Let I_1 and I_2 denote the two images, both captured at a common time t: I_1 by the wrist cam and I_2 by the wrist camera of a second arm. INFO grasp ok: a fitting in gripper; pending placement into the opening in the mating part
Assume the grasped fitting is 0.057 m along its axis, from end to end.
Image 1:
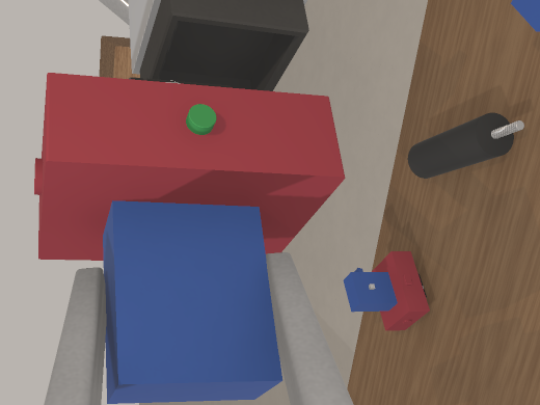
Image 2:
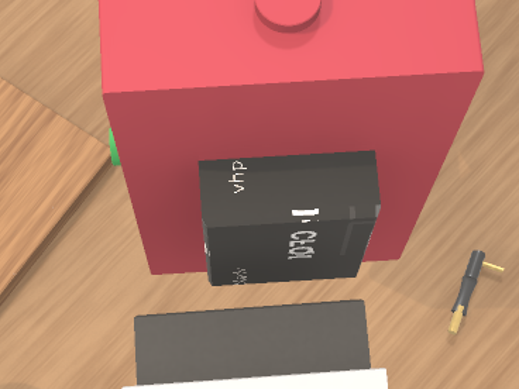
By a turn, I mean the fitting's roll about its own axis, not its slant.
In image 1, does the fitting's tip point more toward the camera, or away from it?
away

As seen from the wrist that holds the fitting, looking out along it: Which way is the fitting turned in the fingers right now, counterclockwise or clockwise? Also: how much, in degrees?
clockwise, 15°

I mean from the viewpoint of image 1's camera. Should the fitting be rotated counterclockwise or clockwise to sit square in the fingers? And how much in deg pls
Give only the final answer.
counterclockwise, 15°
